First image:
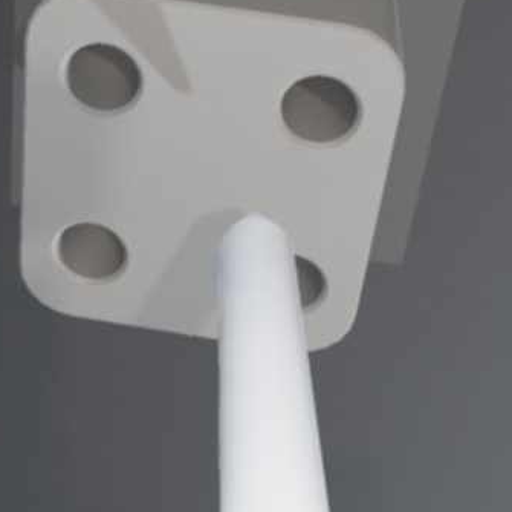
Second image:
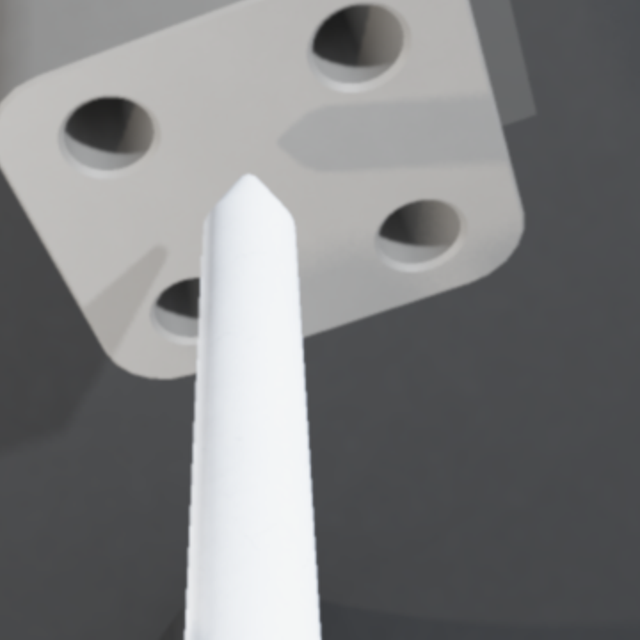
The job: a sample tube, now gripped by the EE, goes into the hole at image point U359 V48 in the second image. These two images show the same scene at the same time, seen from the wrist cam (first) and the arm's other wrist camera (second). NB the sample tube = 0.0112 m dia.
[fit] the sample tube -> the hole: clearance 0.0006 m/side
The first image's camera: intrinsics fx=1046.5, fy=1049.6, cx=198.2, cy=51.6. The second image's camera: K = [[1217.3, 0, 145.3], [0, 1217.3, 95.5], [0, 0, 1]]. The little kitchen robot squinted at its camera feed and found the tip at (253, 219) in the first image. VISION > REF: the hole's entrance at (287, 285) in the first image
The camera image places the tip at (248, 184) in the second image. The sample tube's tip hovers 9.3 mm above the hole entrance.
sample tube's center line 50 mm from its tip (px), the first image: (268, 437)
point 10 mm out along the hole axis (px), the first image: (285, 324)
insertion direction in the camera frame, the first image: [0.12, -0.45, 0.89]
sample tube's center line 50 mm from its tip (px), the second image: (251, 489)
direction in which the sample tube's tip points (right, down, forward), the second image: [0.07, -0.52, 0.85]
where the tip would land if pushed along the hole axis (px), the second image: (237, 142)
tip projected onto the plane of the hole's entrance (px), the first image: (257, 186)
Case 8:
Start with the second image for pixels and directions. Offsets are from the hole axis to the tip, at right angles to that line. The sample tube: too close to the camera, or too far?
Too far
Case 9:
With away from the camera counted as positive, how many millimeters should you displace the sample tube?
-8.3 mm
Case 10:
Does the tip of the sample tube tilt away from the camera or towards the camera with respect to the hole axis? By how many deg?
away, 5°
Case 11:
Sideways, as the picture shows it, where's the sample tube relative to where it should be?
Too far left
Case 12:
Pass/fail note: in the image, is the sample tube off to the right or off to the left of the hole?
Off to the left
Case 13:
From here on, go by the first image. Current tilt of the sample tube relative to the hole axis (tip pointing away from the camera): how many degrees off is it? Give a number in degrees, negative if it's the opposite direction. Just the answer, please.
+7
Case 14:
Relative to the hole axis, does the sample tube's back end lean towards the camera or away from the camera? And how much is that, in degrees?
towards, 7°
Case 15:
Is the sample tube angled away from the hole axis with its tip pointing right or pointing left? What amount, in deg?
left, 6°
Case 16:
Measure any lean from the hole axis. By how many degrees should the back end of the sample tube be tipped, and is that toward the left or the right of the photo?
6°, toward the left.
